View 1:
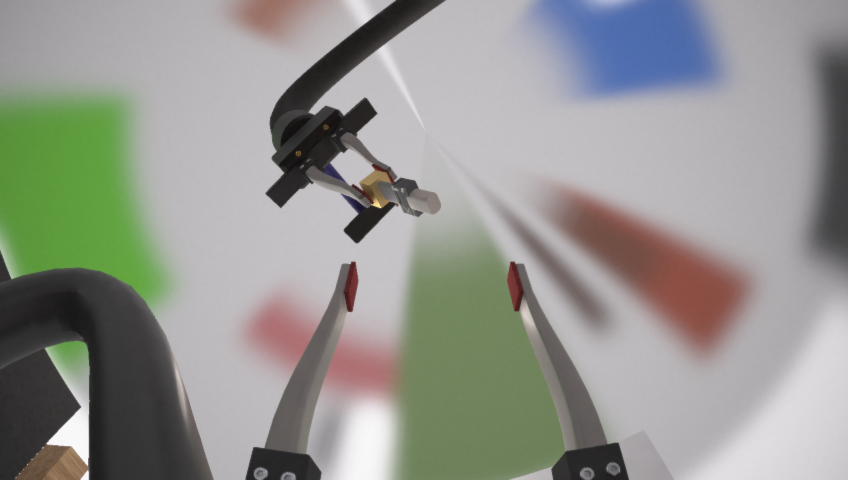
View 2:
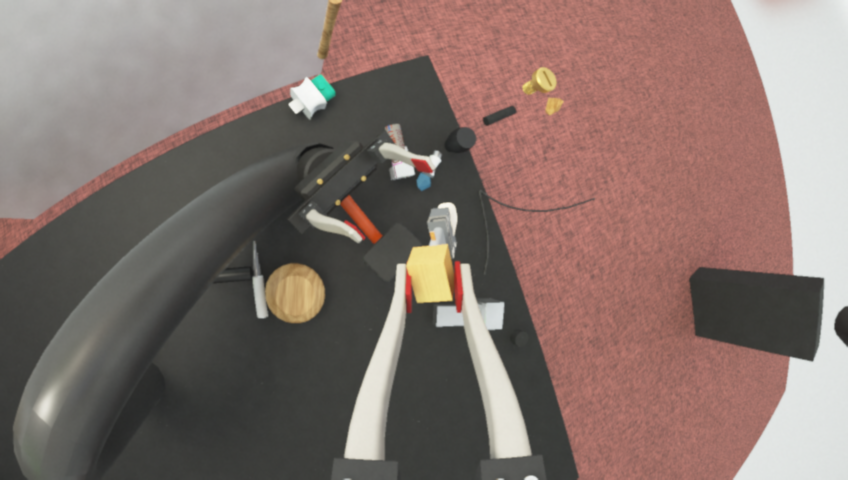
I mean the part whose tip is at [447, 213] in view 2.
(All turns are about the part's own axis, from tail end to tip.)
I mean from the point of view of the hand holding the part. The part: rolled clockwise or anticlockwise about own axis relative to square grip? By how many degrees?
13° anticlockwise
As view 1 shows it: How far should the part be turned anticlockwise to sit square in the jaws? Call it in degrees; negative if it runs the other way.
13
